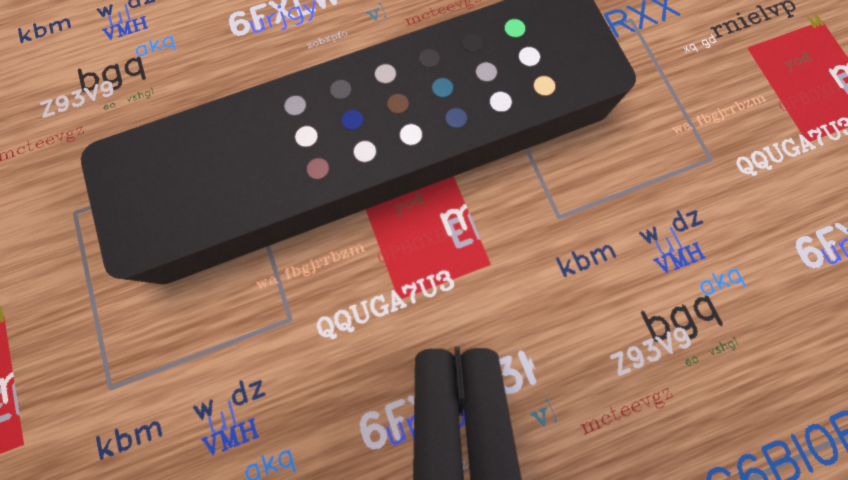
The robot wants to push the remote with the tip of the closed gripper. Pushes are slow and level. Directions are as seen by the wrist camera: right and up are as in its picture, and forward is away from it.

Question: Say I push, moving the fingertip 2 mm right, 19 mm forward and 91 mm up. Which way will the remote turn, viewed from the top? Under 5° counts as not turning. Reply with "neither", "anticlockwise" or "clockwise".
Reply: anticlockwise

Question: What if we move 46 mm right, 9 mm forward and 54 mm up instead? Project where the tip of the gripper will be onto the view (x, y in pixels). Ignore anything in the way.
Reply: [586, 193]
